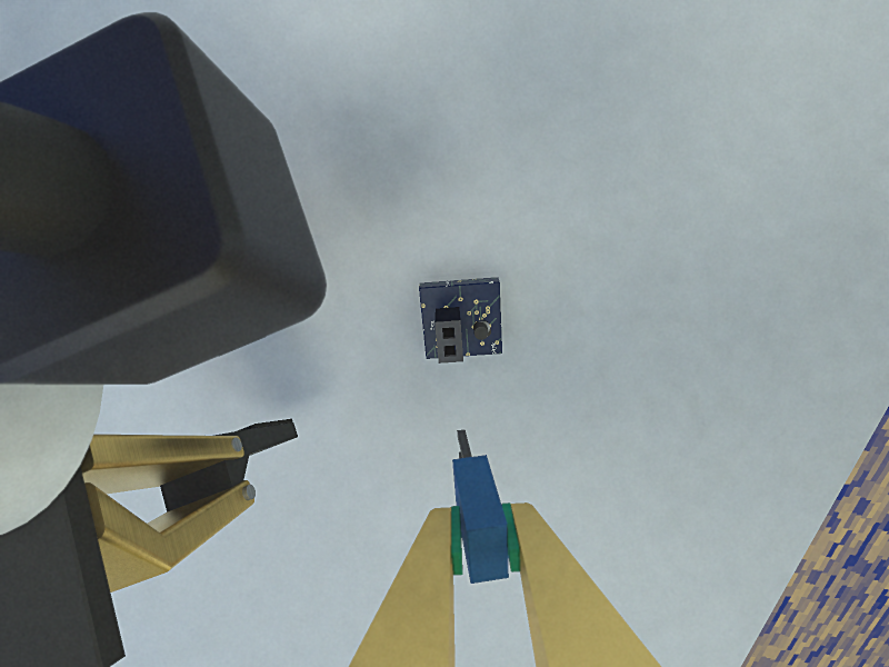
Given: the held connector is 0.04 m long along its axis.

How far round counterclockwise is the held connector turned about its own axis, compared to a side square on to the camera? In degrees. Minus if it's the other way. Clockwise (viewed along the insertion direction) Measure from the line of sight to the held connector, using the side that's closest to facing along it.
-7
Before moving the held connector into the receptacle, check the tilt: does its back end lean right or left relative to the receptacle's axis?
right
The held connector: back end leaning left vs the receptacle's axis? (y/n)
no
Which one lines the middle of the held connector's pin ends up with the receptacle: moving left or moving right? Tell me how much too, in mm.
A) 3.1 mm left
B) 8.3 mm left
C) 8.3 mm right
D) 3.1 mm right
A
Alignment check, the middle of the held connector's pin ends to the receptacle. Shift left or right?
left
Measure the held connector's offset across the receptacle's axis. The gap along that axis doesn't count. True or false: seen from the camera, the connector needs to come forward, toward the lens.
True
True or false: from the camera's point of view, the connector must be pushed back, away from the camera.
False
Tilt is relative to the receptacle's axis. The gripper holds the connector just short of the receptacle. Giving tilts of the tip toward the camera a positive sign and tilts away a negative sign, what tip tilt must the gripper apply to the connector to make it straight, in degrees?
-3°
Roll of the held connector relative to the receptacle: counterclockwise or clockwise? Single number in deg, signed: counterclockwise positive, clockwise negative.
0
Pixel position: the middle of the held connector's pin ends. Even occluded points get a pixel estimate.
[462, 444]
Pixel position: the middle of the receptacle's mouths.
[449, 342]
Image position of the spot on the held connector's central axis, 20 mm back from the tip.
[473, 492]
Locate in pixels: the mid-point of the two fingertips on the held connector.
[481, 513]
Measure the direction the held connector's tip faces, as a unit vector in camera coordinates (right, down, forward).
[-0.12, -0.42, 0.90]
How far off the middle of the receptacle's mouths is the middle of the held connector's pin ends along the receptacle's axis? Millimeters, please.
62.9 mm
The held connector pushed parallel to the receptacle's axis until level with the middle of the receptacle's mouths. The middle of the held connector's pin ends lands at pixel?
[457, 355]
